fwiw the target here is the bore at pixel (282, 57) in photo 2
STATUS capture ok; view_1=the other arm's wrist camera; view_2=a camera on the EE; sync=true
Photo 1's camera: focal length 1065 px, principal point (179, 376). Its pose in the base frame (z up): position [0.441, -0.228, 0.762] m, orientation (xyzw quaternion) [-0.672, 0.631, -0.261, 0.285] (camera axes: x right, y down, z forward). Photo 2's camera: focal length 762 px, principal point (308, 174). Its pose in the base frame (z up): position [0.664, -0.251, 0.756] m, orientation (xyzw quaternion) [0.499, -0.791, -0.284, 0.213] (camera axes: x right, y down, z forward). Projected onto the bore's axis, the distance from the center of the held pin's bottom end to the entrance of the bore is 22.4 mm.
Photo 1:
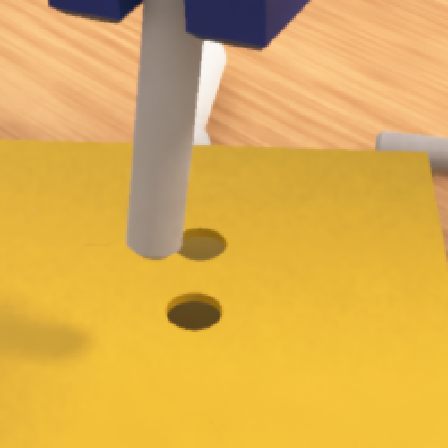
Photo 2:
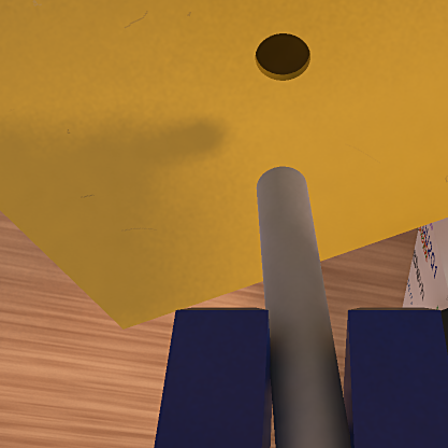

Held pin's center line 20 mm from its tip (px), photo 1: (163, 137)
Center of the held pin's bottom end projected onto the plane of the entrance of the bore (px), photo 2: (278, 109)
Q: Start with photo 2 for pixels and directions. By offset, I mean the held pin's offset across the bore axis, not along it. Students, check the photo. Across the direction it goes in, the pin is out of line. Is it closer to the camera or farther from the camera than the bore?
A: Farther
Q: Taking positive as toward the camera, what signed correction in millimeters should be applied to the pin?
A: +12.2 mm
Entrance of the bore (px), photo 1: (194, 311)
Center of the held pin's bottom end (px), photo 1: (153, 248)
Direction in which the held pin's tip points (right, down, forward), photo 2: [-0.10, -0.55, 0.83]
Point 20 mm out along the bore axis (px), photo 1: (194, 223)
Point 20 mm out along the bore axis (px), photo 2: (286, 121)
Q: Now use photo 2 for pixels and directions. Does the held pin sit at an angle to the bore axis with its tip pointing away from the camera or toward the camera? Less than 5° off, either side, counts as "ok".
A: Away
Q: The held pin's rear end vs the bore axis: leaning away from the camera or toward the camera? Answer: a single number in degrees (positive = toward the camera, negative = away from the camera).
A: 8
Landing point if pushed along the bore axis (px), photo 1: (156, 348)
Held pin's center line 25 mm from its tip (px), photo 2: (292, 275)
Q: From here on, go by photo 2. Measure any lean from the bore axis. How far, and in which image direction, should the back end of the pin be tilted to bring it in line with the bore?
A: 3° to the left
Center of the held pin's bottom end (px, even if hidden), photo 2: (281, 183)
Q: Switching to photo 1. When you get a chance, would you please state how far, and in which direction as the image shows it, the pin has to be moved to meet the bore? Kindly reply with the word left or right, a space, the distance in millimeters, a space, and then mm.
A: right 7.0 mm
